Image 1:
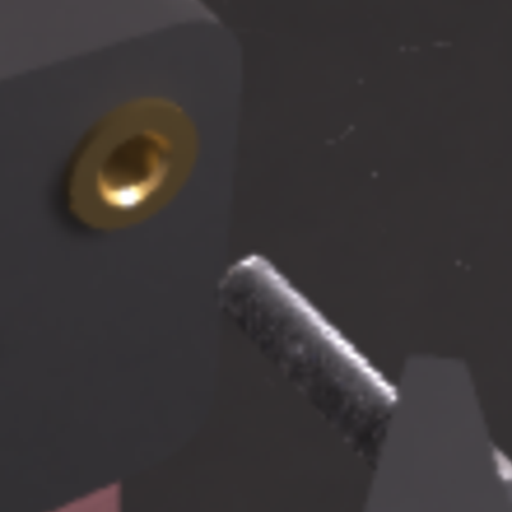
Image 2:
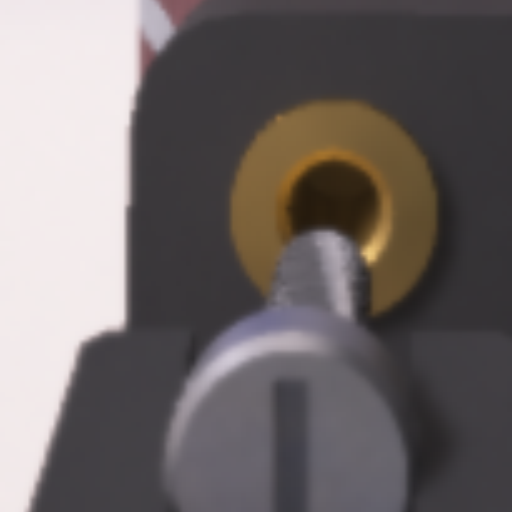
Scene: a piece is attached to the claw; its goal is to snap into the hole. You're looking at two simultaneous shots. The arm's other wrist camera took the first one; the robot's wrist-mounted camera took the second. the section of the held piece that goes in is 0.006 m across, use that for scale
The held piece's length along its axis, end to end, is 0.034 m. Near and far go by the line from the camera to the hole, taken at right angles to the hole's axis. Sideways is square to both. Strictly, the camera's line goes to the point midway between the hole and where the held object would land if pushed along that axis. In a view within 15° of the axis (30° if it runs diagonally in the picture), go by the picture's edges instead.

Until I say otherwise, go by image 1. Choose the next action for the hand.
It's lined up and straight, so slide it straight in.
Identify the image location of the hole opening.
[135, 168]
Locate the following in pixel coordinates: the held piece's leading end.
[242, 282]
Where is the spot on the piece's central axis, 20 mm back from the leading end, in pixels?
[374, 420]
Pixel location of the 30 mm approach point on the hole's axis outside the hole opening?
[318, 361]
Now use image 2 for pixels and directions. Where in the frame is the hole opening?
[333, 211]
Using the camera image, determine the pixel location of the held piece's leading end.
[322, 281]
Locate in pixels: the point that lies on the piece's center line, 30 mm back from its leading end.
[296, 446]
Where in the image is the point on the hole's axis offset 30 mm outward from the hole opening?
[315, 334]
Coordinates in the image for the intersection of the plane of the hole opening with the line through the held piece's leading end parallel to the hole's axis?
[332, 213]
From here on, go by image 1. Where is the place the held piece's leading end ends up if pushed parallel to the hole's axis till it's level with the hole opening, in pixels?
[134, 168]
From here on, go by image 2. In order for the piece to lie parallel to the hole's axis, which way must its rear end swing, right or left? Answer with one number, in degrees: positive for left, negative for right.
0
